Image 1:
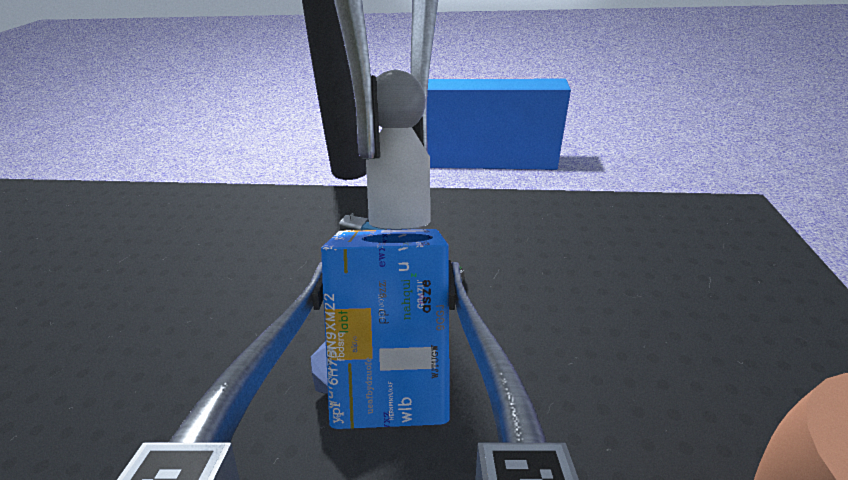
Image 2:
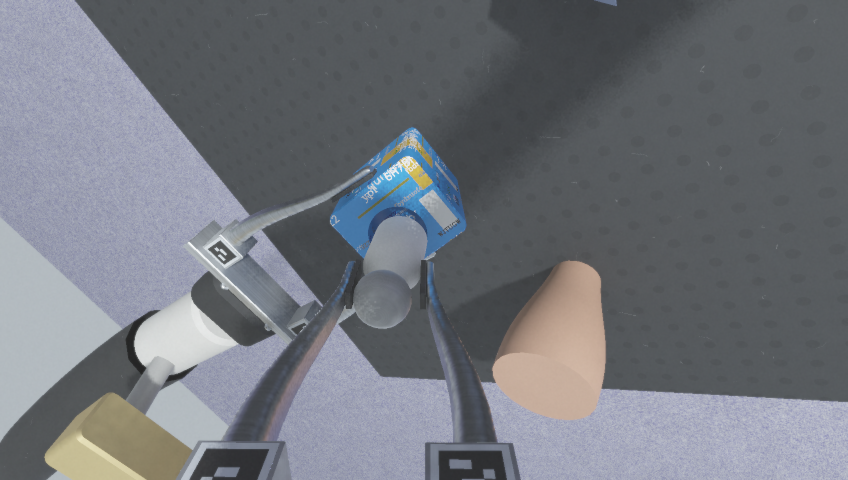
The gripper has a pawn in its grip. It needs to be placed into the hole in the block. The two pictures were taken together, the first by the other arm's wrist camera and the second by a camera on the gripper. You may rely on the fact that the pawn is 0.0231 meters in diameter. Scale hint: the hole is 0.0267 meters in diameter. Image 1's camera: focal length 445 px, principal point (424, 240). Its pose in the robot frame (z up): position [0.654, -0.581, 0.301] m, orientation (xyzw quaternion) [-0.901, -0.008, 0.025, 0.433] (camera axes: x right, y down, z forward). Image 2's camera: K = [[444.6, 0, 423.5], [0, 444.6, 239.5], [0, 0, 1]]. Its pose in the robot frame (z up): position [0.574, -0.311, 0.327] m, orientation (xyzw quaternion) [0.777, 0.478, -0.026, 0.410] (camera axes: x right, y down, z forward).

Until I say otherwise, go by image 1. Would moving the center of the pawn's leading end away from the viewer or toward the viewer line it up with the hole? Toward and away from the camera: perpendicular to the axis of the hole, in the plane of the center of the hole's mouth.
toward

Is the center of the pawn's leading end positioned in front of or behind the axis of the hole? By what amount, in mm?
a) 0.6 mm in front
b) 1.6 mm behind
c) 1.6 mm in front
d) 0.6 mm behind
b

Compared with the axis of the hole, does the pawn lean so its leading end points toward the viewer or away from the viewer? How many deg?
away, 7°

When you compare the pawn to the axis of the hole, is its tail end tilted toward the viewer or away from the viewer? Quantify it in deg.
toward, 7°
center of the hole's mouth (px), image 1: (397, 237)
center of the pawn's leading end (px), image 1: (399, 222)
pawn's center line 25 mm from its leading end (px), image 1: (397, 155)
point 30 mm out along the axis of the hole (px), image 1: (395, 156)
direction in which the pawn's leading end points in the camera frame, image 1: [0.01, 0.96, 0.26]
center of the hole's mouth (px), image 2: (397, 234)
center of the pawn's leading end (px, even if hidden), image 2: (401, 239)
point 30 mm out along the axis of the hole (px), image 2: (393, 266)
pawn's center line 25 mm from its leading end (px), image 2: (391, 270)
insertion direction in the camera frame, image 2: [0.01, -0.42, 0.91]
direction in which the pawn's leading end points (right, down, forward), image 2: [0.11, -0.48, 0.87]
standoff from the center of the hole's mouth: 5.5 mm
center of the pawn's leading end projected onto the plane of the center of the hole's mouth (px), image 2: (401, 234)
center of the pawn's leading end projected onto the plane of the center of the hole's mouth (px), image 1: (400, 237)

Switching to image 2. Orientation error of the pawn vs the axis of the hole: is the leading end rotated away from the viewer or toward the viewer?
toward

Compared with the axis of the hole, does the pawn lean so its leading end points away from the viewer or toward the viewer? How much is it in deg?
toward, 5°
